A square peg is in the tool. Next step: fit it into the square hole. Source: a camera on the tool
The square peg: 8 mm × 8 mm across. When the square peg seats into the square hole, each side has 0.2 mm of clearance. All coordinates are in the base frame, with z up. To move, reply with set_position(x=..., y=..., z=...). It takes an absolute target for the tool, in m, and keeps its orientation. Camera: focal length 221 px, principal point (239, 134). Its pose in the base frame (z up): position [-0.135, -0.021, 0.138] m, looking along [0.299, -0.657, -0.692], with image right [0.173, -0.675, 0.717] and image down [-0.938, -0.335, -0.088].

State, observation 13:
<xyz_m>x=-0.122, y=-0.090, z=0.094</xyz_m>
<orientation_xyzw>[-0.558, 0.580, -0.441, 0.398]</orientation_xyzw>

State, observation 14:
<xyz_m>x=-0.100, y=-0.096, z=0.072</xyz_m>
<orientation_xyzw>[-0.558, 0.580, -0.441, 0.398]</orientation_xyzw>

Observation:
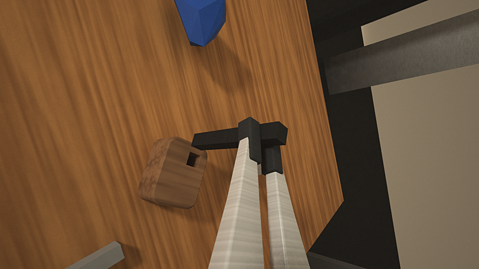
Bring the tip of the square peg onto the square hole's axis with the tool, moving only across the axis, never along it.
set_position(x=-0.110, y=-0.101, z=0.072)
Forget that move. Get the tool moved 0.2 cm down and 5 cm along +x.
set_position(x=-0.050, y=-0.096, z=0.070)
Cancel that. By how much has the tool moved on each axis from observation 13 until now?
x=0.022, y=-0.006, z=-0.022
